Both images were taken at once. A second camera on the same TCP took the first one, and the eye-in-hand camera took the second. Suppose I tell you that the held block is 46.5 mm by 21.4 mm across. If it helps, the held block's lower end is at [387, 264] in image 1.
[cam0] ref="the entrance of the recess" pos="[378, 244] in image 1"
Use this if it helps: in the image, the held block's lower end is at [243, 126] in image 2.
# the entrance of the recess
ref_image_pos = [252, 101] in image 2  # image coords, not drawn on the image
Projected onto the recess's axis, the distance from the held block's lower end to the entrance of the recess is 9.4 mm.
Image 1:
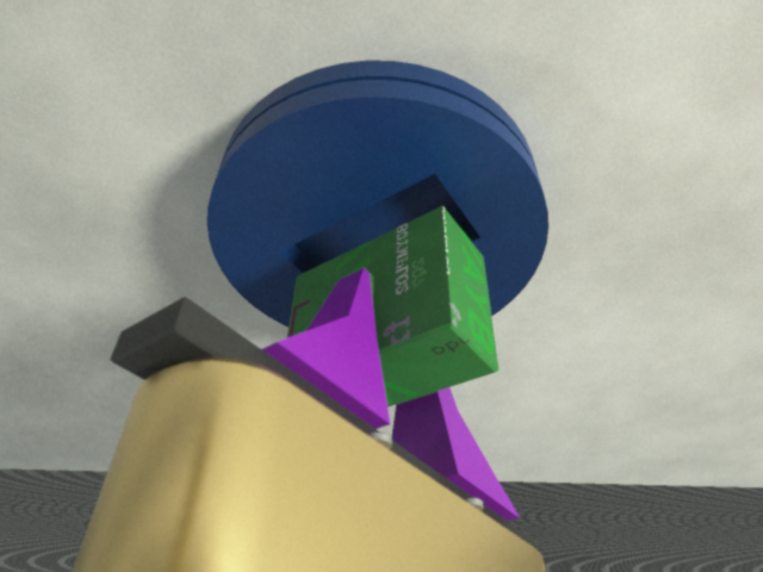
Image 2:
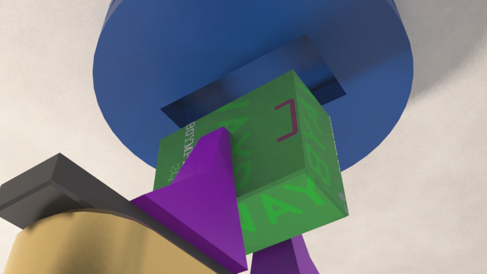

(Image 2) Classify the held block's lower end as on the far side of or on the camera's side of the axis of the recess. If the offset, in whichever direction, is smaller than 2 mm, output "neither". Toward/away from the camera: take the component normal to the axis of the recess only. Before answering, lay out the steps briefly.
Image 2: leading end at [243, 126], recess at [252, 101]
Image 1: leading end at [387, 264], recess at [378, 244]
Let g be the gap along the axis, d the offset away from image 2's camera, and s the offset to the right in image 2
s ≈ -2.7 mm
In image 2 it looks 7.4 mm out along the axis: 0.68 g + 0.74 d + 0.01 s = 7.4
In image 1 it looks 5.4 mm out along the axis: 0.7 g - 0.72 d + 0.03 s = 5.4
Solving: g = 9.3 mm, d = 1.5 mm
Answer: neither

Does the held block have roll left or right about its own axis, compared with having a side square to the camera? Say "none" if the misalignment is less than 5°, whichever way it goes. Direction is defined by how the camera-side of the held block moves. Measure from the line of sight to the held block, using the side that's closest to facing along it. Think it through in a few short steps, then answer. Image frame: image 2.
Across its leading end, its midline runs from [184, 156] to [309, 93]
Square to the camera, that would run from [167, 128] to [319, 125]
So it's rolled about 34° left
Answer: Left

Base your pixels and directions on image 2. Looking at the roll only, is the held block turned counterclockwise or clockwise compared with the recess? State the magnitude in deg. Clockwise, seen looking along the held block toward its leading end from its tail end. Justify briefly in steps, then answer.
Across its leading end, its midline runs from [184, 156] to [309, 93]
Matched to the recess, that would run from [183, 155] to [310, 95]
So it's rolled about 2° counterclockwise
Answer: 2° counterclockwise

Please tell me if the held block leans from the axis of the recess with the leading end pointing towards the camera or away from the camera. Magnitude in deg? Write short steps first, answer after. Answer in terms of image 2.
If it were straight, the held block would be seen about 45° from end-on
It's seen about 44° from end-on
Its tail end leans 45 - 44 = 1° towards the camera, so its leading end points away from the camera
Answer: 1° away
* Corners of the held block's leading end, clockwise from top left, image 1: [300, 275], [441, 206], [479, 254], [344, 312]
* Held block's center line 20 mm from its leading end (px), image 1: [386, 324]
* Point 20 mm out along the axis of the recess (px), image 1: [377, 298]
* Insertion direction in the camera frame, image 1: [0.00, -0.74, 0.68]
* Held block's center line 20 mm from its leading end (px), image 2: [244, 178]
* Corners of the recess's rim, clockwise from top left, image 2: [159, 108], [306, 33], [346, 94], [209, 155]
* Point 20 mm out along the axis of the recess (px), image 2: [253, 149]
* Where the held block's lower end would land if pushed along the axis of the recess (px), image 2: [243, 105]
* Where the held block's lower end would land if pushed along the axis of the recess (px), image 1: [388, 241]

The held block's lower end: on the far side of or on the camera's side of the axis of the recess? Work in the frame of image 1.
Camera's side

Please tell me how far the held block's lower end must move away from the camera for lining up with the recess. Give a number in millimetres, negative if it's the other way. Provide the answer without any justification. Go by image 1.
+1.6

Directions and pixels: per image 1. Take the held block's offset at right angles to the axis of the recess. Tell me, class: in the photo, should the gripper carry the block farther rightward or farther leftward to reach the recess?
It should carry it farther leftward.

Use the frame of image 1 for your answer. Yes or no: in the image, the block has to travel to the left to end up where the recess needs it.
Yes
